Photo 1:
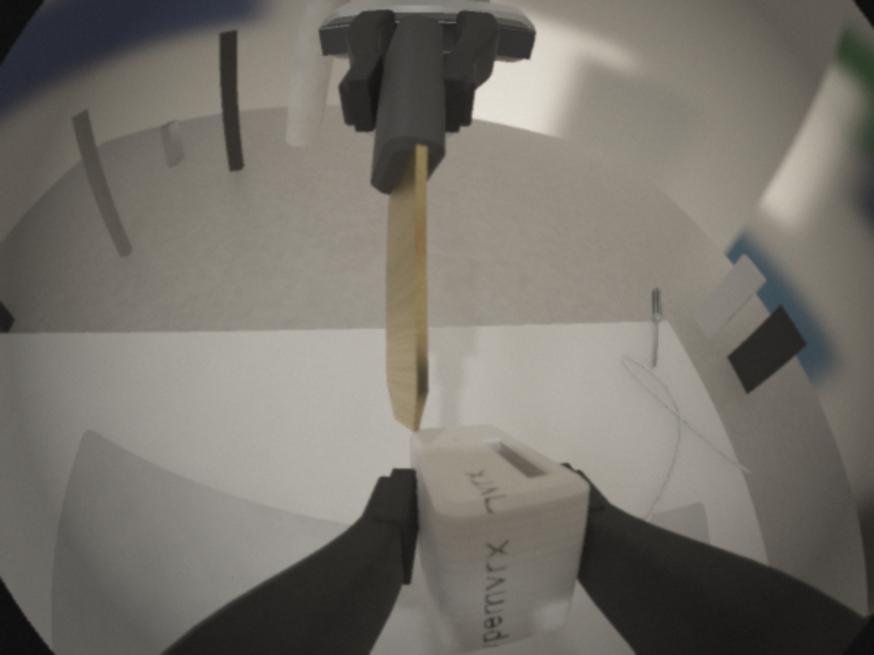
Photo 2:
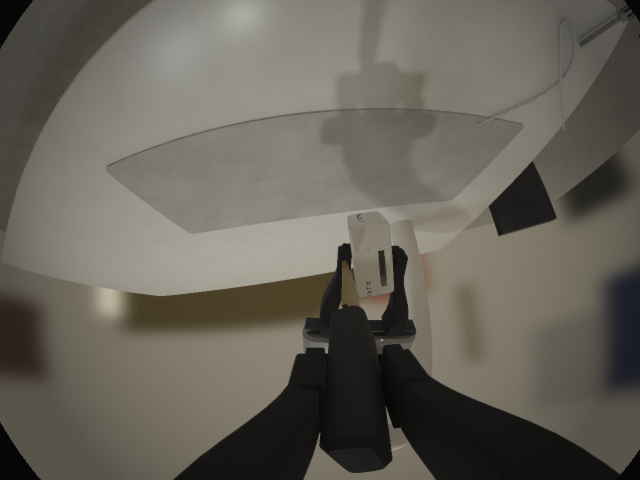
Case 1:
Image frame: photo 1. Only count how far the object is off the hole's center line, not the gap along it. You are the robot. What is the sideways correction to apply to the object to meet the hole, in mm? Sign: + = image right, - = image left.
+21.4 mm
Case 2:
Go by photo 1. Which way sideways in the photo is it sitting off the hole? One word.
left
